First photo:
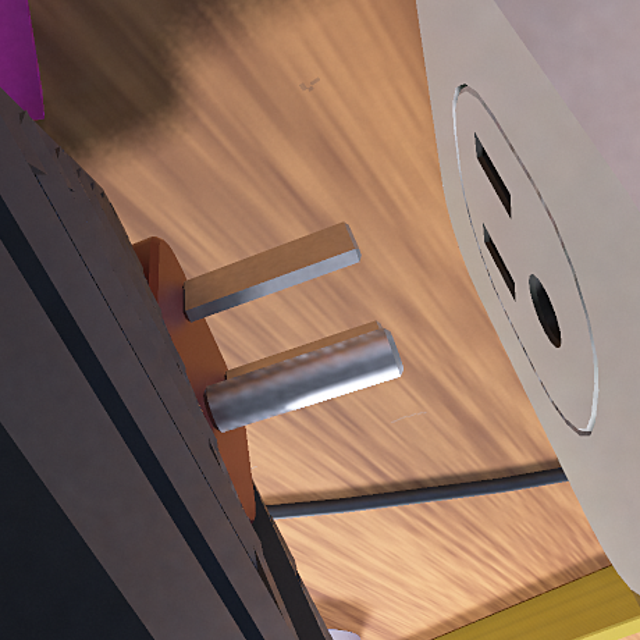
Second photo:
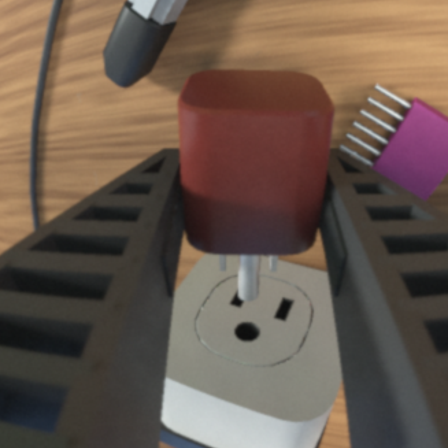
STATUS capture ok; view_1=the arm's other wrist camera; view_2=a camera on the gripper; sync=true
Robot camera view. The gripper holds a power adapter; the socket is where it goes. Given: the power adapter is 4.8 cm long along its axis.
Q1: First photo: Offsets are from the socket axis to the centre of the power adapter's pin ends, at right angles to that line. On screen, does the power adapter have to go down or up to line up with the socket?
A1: Up

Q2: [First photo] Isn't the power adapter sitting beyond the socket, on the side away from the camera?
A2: Yes

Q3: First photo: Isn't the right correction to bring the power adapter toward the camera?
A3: Yes
